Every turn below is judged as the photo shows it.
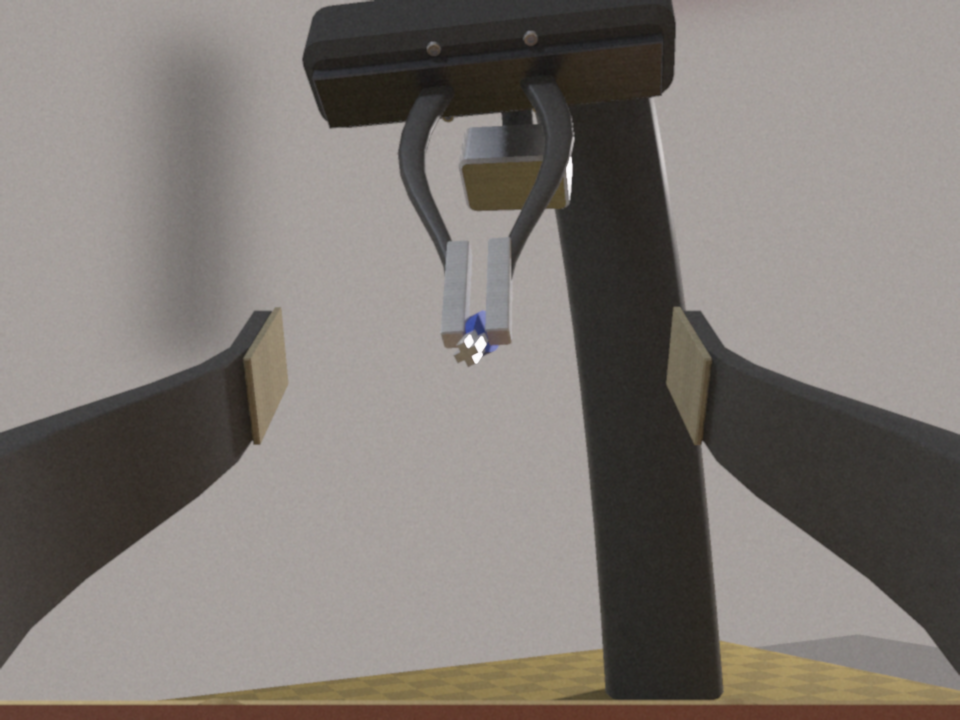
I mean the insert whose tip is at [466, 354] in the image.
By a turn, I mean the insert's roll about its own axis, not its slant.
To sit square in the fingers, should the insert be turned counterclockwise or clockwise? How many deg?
22.2° clockwise

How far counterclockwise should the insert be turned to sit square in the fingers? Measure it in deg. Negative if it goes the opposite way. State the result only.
-22.2
